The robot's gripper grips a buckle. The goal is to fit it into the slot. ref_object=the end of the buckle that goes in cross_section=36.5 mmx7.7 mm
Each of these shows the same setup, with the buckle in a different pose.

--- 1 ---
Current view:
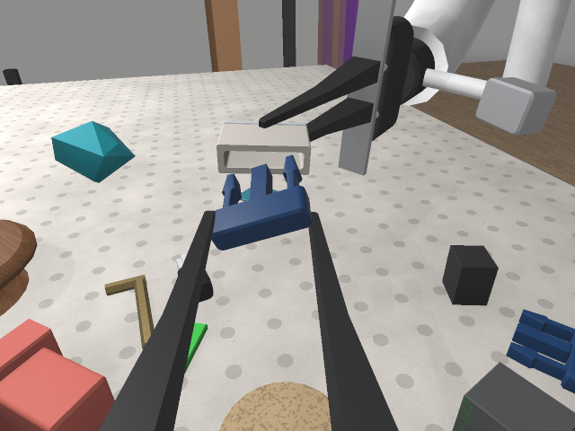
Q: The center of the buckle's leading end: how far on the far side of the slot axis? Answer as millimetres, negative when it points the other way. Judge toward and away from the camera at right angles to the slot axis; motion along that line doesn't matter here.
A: +3.5
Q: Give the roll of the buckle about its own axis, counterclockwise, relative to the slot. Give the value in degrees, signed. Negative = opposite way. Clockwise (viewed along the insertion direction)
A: +21.9

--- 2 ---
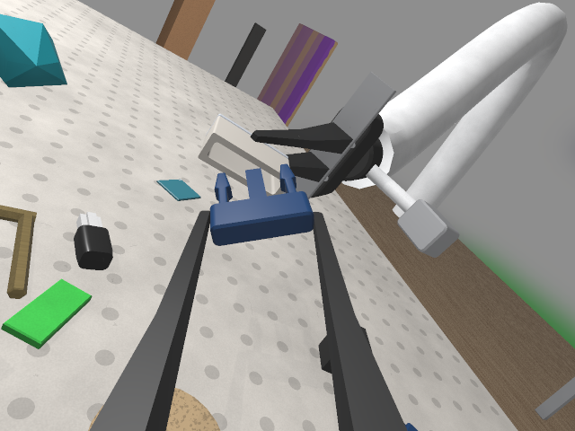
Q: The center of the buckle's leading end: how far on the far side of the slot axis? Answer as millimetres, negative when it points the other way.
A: +1.2
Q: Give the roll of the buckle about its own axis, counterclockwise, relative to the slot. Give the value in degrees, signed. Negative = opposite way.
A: +39.4

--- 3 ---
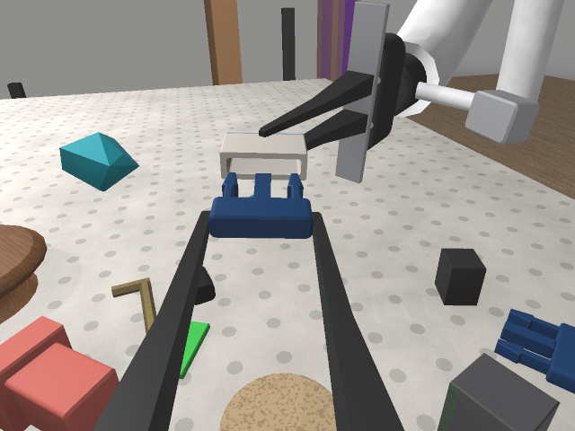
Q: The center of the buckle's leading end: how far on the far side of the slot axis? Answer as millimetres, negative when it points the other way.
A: 0.0
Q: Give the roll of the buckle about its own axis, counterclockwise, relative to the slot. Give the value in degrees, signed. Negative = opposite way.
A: 0.0

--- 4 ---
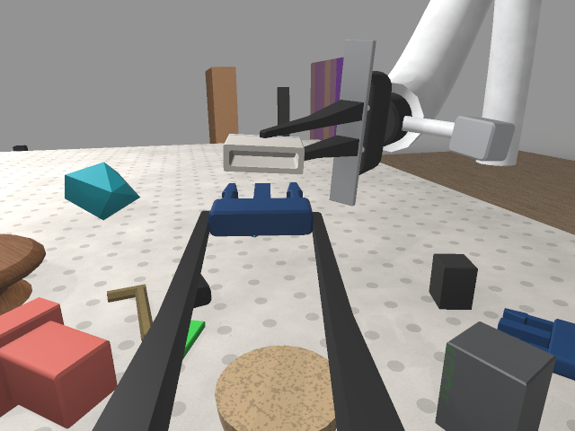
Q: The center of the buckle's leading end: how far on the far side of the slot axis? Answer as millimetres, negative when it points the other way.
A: +7.5
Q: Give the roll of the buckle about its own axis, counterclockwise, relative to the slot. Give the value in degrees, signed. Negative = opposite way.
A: +3.1

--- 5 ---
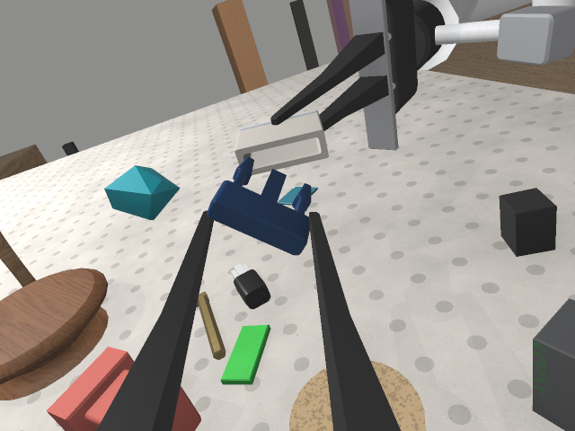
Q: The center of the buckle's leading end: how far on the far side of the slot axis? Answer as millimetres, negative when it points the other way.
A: +7.1
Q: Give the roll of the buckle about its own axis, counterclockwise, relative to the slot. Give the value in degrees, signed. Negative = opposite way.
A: -36.5
